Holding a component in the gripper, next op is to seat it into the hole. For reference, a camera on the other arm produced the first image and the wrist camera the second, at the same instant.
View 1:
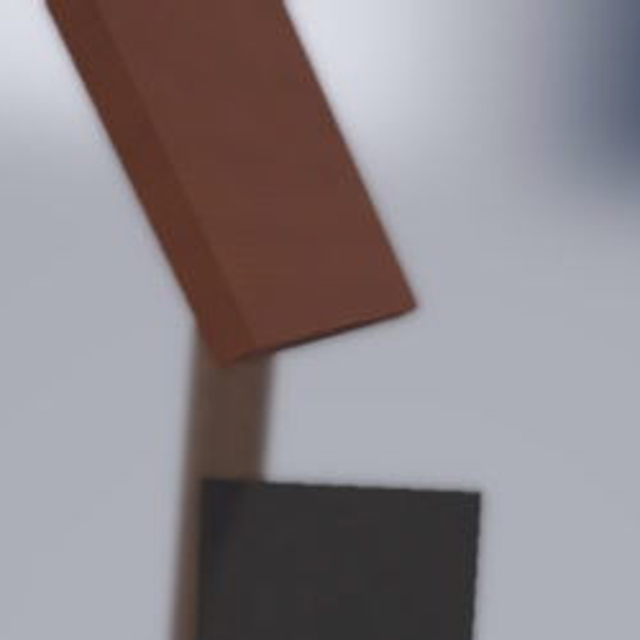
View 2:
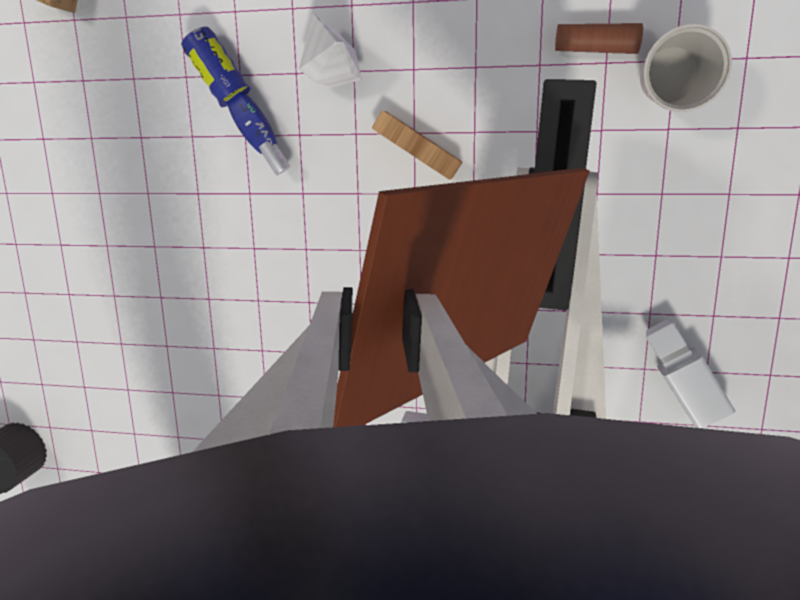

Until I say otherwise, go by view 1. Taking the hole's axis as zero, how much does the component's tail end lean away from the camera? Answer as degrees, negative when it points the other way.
-3

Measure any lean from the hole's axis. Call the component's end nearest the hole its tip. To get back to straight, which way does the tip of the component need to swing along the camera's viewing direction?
Toward the camera

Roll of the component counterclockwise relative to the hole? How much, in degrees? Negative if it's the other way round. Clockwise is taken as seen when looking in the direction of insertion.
-15

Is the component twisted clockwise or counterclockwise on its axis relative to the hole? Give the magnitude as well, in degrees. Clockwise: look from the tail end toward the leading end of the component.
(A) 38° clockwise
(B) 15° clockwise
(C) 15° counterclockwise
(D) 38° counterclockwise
B

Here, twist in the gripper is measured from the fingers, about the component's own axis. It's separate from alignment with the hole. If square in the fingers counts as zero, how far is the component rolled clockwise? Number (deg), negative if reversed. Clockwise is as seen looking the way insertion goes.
+13

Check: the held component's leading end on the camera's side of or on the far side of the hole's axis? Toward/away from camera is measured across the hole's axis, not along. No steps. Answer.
Camera's side

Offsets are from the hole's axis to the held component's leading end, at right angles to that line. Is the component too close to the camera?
Yes.

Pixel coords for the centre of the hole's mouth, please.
(321, 482)

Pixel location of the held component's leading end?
(347, 331)

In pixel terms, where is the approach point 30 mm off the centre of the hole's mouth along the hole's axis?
(336, 108)

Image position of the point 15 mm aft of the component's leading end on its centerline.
(254, 128)

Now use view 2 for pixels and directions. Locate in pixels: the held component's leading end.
(553, 260)

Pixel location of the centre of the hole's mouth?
(556, 199)

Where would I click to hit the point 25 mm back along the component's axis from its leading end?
(515, 273)

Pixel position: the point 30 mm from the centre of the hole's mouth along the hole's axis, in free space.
(559, 210)

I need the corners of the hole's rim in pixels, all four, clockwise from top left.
(560, 99), (575, 99), (552, 292), (539, 291)

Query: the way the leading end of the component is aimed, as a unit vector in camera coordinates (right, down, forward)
[0.65, -0.21, 0.73]

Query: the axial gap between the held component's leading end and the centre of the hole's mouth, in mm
10.7

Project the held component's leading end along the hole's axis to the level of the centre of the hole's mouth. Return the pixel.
(552, 254)

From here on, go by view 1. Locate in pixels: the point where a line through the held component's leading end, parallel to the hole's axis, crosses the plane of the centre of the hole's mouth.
(340, 483)
